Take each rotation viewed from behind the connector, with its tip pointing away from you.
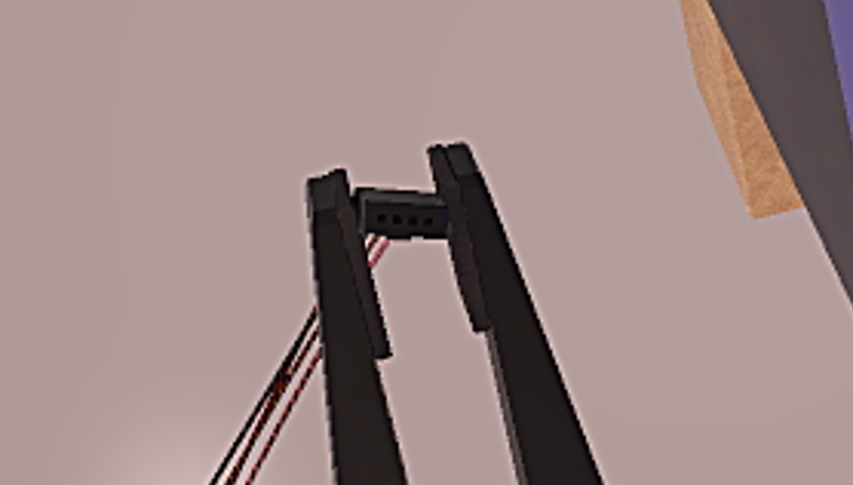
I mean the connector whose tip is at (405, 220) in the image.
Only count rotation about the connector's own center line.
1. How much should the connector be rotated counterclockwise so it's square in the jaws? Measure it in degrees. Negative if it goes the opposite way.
-18

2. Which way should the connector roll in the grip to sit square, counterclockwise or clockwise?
clockwise
